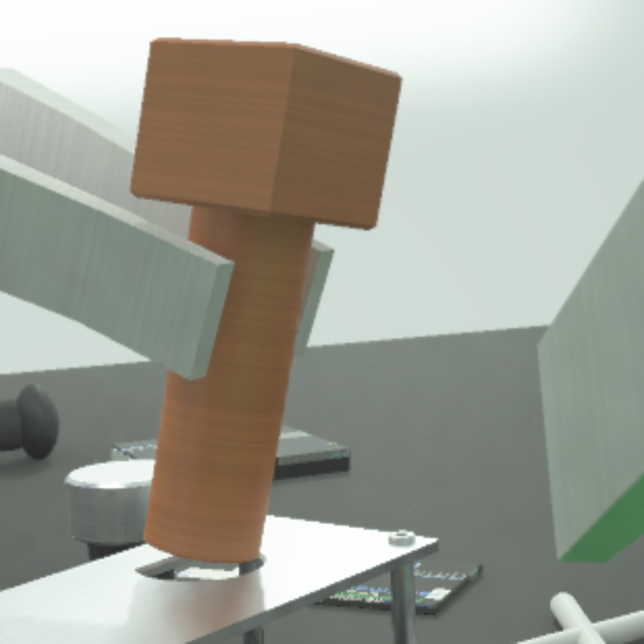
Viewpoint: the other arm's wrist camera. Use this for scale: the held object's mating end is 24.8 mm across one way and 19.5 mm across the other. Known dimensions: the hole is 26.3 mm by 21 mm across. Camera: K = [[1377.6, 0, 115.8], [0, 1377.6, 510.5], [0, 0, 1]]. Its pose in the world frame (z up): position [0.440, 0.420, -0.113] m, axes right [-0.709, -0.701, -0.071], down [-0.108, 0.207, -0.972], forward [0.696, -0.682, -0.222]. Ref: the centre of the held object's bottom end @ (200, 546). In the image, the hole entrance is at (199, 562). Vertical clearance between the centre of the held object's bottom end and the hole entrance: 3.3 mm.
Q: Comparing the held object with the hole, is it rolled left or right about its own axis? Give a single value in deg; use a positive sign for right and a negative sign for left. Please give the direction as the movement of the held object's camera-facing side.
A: 1
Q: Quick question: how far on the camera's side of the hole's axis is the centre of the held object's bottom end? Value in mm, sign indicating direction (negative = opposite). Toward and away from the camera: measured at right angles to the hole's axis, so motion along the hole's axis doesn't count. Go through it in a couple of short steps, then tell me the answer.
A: Leading end at (200, 546), hole at (199, 562)
Gap along the axis ≈ 3.3 mm
Pushed straight in, it lands at (201, 562)
Its miss has a component of 0.4 px away from the camera
Scale that way ≈ 1.26 px/mm
Offset = 0.4 / 1.26 = 0.3 mm
Final answer: -0.3
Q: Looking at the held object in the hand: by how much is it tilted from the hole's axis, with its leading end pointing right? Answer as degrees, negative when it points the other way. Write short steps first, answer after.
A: Leading end at (200, 546)
50 mm back along its center line: (238, 305)
If it were straight, that would be at (186, 303)
The difference has a component of 52.2 px right
At about 5.04 px/mm, that's 52.2 / 5.04 = 10.4 mm
Its top leans asin(10.4 / 50) = 12° that way, so its leading end points left
Final answer: -12
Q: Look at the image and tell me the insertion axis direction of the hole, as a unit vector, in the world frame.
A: [0.00, 0.00, -1.00]
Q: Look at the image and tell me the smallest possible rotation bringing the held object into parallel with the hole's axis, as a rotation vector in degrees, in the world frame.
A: [-8, 9, 0]
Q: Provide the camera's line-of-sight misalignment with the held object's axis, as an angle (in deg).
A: 76 deg
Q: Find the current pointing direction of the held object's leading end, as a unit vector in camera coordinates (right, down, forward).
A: [-0.14, 0.96, 0.23]
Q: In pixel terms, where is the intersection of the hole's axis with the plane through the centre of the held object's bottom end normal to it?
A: (198, 546)
